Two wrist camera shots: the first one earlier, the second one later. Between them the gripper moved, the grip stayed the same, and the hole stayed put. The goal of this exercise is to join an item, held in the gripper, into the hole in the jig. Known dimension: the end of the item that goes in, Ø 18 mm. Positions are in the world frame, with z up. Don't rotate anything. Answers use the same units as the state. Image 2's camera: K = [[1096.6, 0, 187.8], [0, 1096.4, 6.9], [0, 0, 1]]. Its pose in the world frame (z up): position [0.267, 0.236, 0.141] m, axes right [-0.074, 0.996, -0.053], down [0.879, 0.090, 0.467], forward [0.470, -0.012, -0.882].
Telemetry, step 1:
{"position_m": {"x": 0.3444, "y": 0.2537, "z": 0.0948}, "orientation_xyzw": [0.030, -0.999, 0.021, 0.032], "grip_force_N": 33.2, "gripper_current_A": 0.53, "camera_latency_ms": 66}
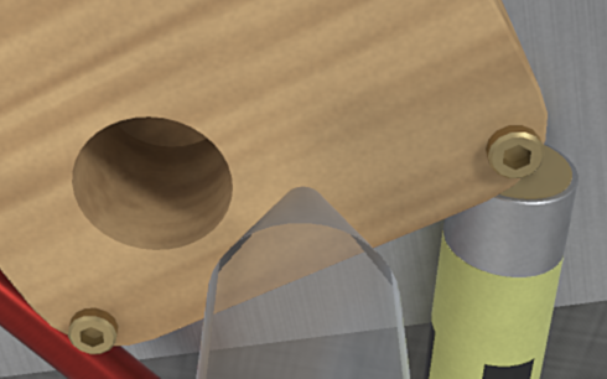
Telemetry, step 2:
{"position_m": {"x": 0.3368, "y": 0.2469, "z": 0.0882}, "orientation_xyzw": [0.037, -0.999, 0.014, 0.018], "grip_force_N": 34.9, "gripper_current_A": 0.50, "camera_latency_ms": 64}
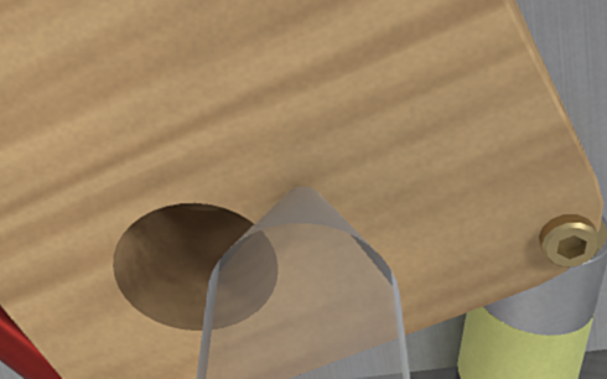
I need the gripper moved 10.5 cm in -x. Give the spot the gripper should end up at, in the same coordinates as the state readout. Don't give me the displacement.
{"x": 0.2318, "y": 0.2469, "z": 0.0882}

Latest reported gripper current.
0.50 A

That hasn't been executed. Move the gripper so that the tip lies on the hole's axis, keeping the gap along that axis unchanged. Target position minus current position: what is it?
{"x": 0.0119, "y": -0.0107, "z": 0.0000}

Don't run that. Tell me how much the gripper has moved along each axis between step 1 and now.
{"x": -0.0076, "y": -0.0068, "z": -0.0066}
